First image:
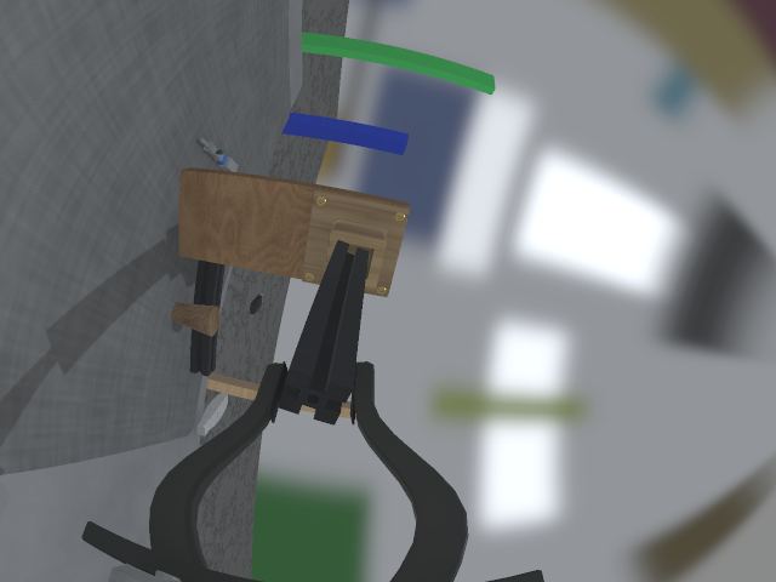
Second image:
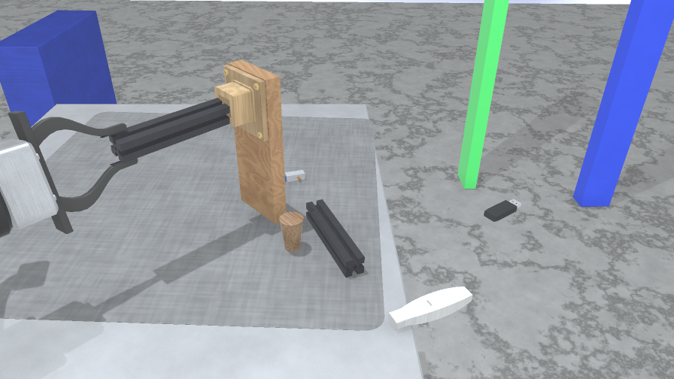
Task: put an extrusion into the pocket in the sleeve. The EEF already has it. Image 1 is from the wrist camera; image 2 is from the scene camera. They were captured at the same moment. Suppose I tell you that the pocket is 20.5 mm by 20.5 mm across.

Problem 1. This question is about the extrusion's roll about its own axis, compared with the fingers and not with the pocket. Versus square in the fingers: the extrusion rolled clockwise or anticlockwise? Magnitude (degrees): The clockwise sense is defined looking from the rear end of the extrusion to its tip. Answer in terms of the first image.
clockwise, 25 degrees

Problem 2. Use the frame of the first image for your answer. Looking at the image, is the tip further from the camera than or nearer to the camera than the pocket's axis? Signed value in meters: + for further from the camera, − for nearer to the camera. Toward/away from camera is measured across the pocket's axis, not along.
-0.001

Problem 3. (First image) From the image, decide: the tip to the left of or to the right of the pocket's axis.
left

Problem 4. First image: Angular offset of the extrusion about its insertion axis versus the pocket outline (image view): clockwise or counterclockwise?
clockwise

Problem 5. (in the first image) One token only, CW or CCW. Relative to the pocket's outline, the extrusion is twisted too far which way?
CW

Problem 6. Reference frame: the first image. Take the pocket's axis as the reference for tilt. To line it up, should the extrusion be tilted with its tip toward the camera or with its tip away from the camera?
Tilt it 3° with its tip away from the camera.

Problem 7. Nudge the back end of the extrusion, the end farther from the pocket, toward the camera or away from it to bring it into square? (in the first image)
Toward the camera
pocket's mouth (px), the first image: [354, 261]
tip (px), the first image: [347, 259]
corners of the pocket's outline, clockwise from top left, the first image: [340, 242], [374, 248], [367, 279], [335, 273]
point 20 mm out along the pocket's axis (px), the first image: [352, 273]
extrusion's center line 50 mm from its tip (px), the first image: [337, 300]
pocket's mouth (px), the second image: [224, 106]
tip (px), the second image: [223, 110]
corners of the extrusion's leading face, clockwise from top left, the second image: [217, 97], [229, 106], [229, 123], [218, 114]
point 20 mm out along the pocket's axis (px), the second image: [207, 112]
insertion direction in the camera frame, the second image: [0.73, -0.34, 0.59]
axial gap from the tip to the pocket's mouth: 0.001 m
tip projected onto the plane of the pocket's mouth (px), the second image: [224, 110]
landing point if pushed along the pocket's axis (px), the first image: [348, 259]
